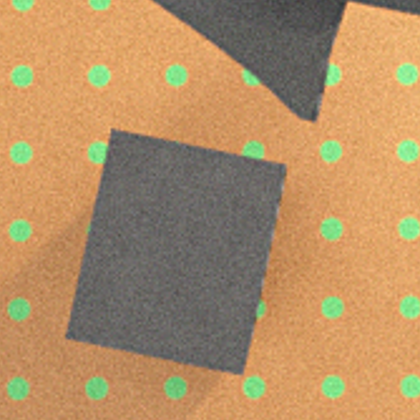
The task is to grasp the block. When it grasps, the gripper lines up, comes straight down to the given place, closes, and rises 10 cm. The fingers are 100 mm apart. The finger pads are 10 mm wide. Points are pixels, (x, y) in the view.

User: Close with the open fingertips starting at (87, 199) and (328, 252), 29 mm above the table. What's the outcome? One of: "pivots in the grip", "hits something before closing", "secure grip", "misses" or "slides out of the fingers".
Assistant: secure grip
